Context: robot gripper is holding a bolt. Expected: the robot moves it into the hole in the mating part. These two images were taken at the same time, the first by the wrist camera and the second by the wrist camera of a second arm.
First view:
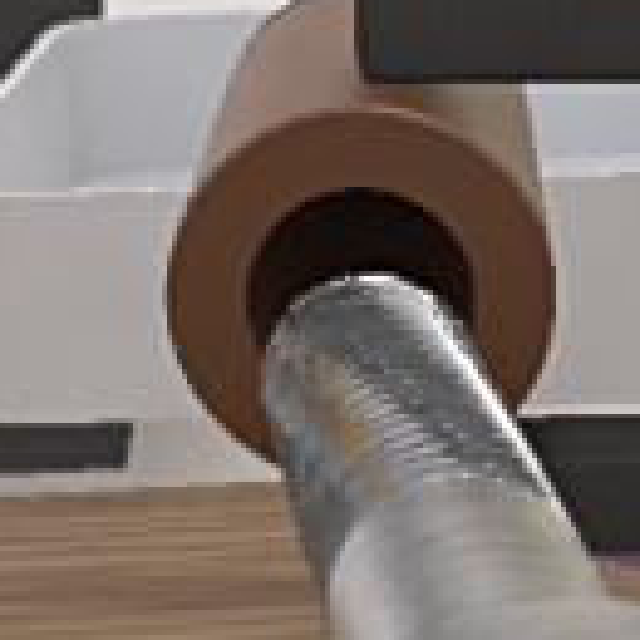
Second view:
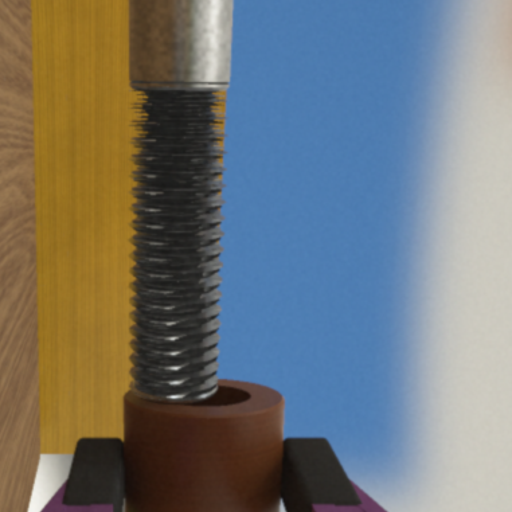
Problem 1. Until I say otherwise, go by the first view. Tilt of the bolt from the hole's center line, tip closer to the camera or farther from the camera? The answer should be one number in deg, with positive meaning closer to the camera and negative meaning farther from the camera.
-1

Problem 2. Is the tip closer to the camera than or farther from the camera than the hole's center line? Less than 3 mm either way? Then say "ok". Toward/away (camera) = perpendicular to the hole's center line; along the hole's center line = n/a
farther

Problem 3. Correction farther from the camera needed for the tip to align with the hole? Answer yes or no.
no

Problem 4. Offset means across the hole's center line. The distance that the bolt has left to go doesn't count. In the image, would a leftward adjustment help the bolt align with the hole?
Yes

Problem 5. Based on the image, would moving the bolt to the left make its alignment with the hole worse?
No

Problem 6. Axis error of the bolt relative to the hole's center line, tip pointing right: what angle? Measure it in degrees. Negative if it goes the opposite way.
-7

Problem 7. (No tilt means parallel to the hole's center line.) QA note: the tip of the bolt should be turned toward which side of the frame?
Right
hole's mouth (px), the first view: [360, 300]
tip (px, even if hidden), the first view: [366, 375]
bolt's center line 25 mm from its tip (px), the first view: [407, 475]
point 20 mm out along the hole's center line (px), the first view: [354, 375]
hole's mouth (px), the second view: [203, 394]
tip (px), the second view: [173, 389]
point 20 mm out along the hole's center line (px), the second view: [205, 281]
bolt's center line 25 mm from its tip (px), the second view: [176, 248]
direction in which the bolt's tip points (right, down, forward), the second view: [-0.01, 0.92, 0.39]
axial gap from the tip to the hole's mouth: 1 mm
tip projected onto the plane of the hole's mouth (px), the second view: [173, 395]
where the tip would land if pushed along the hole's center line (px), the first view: [366, 371]
